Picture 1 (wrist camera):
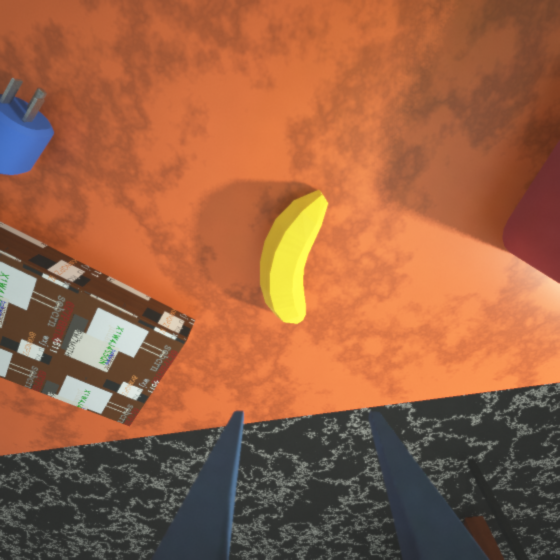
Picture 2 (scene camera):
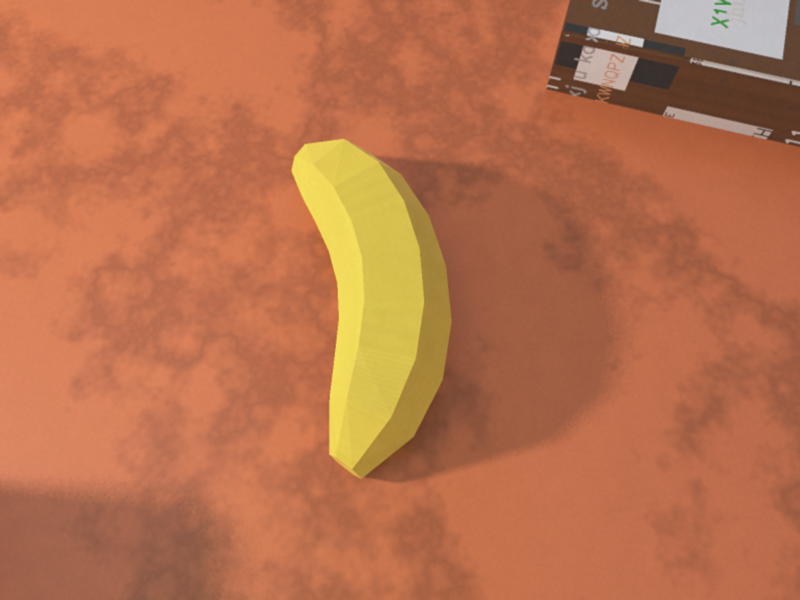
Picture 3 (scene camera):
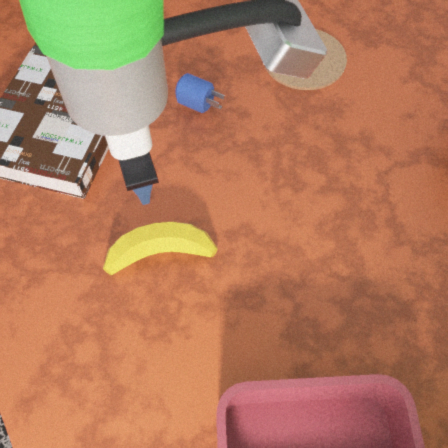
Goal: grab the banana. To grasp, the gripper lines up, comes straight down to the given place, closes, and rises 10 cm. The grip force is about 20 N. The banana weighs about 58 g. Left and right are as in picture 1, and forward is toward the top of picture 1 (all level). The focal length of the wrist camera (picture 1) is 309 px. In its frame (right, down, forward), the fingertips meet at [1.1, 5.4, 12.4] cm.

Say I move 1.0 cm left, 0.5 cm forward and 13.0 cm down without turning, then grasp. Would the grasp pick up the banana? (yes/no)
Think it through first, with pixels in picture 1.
Open fingertips: [248, 262] and [314, 262]
Their height above the table: 1.0 cm
Way in: clear.
The fingers overlap it by 1.9 cm from their tips.
Width at the pads: 3.3 cm
Once gripped, the pads press on it about 5° from head-on.
Weight: about 58 g
Center of mass: [288, 265], 0.5 cm horizontally from the middle of where it's gripped
The pads can hold that.
Answer: yes
